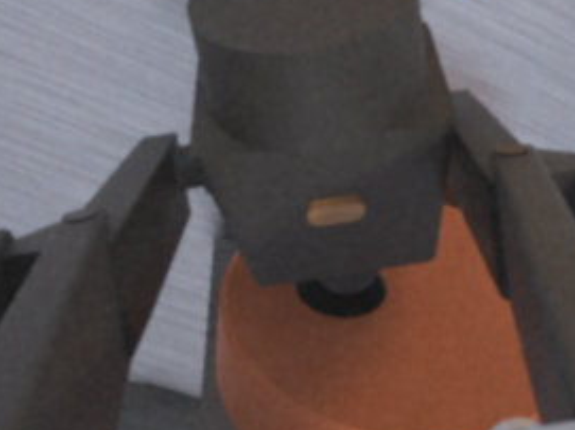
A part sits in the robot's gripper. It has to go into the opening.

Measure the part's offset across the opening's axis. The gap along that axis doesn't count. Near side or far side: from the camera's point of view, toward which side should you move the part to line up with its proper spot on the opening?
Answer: Far side

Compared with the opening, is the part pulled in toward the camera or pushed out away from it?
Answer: Pulled in

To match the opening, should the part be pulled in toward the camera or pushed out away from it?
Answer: Pushed out

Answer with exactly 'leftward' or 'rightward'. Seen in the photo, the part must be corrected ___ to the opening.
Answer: leftward

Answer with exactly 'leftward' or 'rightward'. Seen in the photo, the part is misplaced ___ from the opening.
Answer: rightward

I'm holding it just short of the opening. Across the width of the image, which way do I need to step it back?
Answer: To the left.

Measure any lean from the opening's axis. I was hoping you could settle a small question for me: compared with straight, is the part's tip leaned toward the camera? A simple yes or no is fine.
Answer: No

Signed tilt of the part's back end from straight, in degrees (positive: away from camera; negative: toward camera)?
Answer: -10°

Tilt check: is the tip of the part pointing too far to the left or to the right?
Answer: right

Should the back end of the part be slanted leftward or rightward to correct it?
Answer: It should be slanted rightward.

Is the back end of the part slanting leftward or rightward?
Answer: It slants leftward.
